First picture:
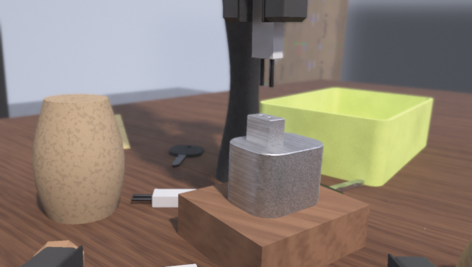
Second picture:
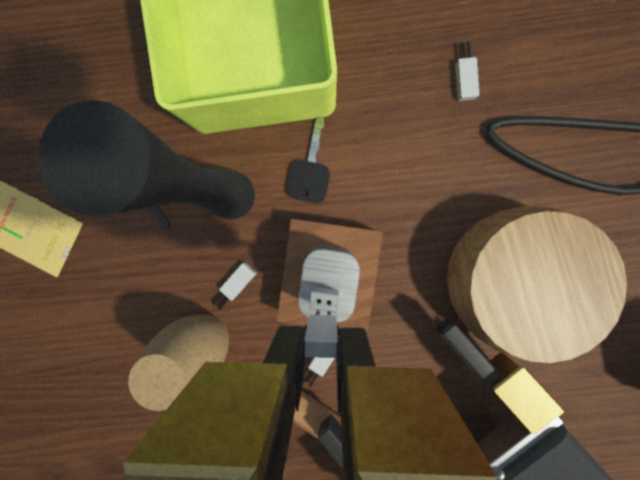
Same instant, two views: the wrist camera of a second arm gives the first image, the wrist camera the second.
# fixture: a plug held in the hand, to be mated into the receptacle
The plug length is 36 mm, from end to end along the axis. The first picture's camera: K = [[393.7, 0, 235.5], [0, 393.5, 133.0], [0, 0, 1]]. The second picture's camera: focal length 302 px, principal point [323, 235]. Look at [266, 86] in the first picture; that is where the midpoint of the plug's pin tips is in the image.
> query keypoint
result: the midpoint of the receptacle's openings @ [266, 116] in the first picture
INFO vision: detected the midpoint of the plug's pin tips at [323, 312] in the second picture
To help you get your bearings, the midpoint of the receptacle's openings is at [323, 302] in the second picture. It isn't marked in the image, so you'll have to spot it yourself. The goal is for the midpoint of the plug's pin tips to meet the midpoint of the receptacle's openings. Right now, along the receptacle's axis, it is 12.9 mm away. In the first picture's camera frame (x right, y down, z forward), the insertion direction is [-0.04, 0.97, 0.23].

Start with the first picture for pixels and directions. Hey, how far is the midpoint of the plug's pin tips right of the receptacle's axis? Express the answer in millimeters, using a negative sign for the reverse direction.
-0.6

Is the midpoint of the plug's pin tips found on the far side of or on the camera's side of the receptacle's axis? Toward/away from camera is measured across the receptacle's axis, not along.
Camera's side

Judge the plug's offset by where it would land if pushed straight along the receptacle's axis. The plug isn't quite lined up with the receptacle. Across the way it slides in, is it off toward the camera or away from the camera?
toward

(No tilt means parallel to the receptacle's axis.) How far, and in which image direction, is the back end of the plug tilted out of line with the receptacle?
2° to the left

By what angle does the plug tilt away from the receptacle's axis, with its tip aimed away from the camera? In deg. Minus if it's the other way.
2

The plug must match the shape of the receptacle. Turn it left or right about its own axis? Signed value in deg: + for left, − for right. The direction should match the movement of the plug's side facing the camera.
7

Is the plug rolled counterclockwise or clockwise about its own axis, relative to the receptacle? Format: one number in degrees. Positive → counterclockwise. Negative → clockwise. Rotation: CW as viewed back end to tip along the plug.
7

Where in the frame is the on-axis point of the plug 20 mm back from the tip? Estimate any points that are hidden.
[267, 36]

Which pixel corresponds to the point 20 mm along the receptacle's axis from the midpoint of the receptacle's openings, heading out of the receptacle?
[268, 69]

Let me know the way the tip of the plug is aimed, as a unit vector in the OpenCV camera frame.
[0.00, 0.96, 0.27]

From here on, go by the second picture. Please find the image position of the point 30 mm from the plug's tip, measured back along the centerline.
[321, 341]

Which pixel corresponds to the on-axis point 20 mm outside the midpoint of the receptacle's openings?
[322, 314]

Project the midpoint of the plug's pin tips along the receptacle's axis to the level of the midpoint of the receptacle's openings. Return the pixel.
[324, 304]

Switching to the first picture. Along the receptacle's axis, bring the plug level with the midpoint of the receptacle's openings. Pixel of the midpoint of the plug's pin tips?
[264, 116]
